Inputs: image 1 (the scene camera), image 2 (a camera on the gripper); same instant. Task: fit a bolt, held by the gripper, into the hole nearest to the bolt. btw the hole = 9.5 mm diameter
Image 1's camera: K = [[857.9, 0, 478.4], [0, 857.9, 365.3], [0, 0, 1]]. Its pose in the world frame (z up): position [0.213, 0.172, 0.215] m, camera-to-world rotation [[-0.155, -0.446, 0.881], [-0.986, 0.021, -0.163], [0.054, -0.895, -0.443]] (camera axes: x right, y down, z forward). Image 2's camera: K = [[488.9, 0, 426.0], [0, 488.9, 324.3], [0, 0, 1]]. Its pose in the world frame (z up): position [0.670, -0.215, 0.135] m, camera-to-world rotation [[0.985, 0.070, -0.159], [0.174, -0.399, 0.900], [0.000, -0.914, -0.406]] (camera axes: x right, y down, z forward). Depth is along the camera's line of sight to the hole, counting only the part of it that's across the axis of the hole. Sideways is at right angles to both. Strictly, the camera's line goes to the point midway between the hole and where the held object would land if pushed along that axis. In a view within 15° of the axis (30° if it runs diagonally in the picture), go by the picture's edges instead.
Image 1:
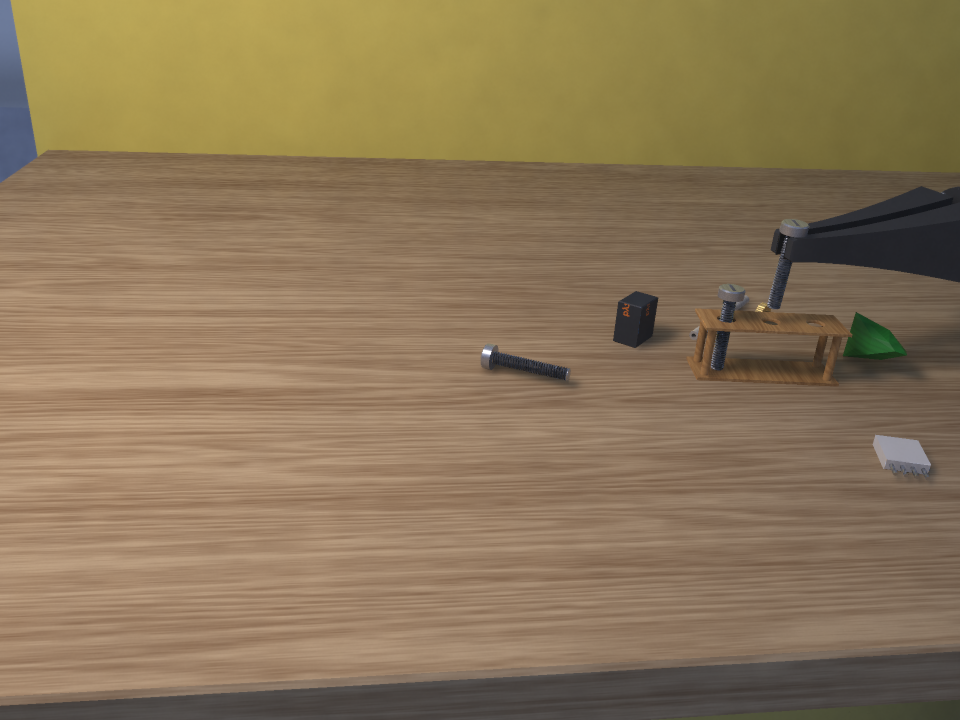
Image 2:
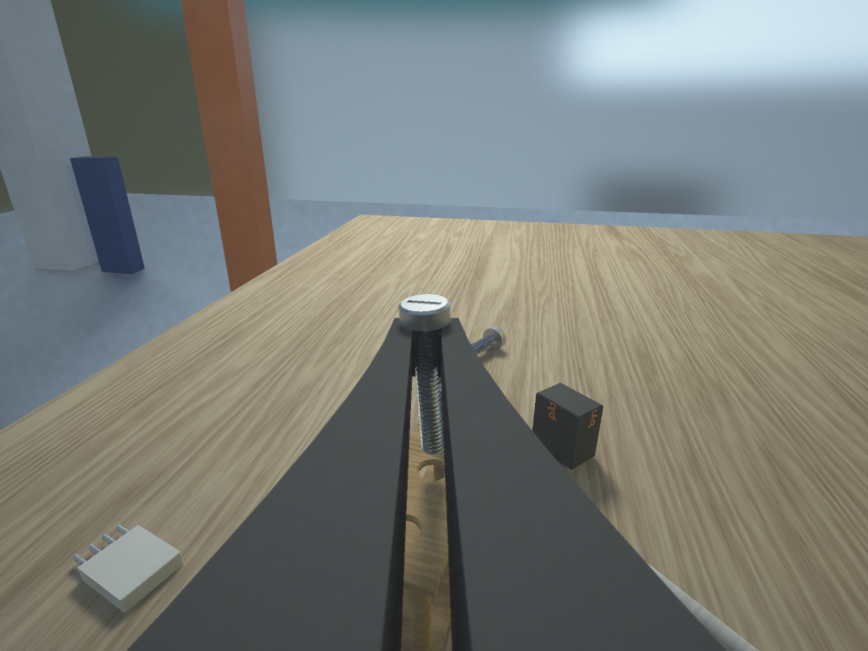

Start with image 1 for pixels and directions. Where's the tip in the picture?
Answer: [773, 307]
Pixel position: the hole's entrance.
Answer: [771, 321]
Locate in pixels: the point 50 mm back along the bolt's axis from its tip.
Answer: [794, 227]
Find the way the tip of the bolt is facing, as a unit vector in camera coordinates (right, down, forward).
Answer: [-0.07, 0.87, 0.49]
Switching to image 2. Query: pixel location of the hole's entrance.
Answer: [432, 469]
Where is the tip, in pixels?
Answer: [433, 447]
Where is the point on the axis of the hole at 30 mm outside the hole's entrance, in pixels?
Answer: [432, 394]
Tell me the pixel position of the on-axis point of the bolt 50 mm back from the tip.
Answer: [424, 310]
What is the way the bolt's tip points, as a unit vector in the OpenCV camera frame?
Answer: [0.06, 0.91, 0.40]
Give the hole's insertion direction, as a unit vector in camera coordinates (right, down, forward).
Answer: [0.00, 0.91, 0.41]
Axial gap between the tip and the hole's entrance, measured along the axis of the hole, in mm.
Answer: 9.0 mm
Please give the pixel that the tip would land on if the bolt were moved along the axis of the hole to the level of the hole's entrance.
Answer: [433, 469]
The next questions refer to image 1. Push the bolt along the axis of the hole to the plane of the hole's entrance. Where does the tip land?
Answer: [770, 321]
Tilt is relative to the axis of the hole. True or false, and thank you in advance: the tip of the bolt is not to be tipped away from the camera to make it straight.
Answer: True
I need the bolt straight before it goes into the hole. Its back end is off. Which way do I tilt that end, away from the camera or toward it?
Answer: Away from the camera.
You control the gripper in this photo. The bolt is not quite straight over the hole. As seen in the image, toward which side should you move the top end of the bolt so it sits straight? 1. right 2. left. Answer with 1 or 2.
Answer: 2
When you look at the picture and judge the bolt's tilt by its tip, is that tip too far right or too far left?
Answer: The tip is too far left.
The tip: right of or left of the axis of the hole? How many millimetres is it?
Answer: Left, 0.5 mm
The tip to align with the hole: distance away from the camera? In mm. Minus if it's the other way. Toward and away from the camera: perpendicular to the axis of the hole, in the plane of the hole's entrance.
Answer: -0.1
